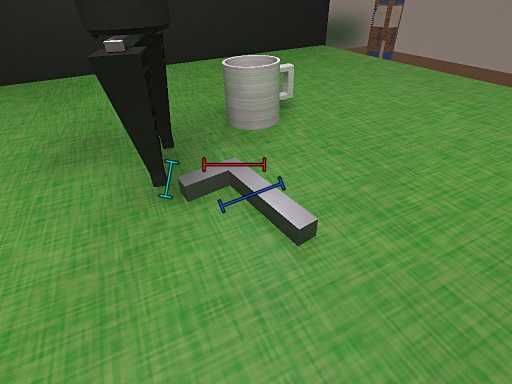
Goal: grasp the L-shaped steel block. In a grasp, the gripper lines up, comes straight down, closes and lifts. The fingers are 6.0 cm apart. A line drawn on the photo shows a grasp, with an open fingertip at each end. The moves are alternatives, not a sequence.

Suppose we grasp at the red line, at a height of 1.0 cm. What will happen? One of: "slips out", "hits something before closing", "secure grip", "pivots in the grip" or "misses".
slips out

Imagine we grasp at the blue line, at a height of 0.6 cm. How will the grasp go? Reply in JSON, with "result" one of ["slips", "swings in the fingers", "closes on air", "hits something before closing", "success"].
{"result": "success"}
